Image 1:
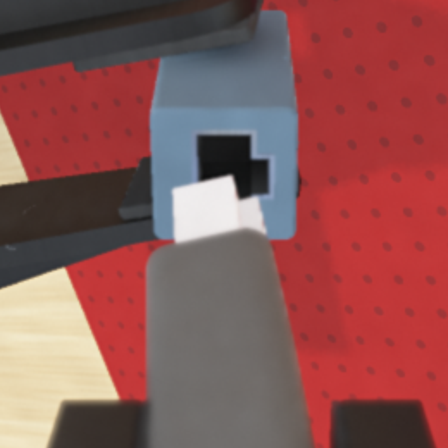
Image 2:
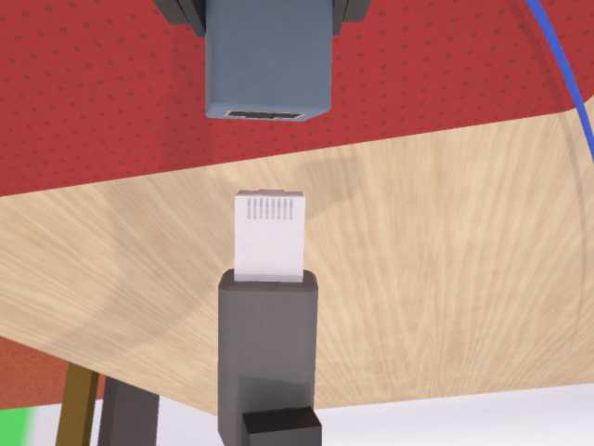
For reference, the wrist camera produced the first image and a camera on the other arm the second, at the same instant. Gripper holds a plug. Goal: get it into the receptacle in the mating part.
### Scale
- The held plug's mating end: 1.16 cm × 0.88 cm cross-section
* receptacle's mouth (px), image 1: (224, 176)
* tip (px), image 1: (213, 225)
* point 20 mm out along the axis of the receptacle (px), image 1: (221, 267)
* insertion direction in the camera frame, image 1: [0.00, -0.38, 0.93]
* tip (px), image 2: (270, 192)
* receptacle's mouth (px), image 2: (264, 114)
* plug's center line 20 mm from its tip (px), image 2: (268, 304)
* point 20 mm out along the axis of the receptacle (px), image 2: (263, 231)
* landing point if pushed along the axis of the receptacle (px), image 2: (271, 114)
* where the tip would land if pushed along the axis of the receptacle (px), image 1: (216, 168)
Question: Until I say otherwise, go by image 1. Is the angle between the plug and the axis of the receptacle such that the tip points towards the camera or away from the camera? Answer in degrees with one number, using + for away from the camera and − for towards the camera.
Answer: 0.3
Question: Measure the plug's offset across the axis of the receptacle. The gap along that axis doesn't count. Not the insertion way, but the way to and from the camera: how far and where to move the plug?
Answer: 1 mm farther from the camera
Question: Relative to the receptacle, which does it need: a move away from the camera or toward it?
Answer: away
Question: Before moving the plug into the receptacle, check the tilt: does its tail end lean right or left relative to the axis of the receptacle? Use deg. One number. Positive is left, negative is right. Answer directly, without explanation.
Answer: -4.5
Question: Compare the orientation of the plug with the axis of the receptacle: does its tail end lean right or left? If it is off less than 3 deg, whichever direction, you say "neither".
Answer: right
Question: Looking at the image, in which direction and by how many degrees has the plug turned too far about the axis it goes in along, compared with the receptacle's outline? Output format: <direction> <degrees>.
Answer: counterclockwise 11.9
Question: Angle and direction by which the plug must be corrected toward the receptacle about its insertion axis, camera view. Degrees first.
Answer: 11.9° clockwise
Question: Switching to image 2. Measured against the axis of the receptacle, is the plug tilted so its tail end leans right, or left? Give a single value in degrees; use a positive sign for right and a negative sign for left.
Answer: -0.6
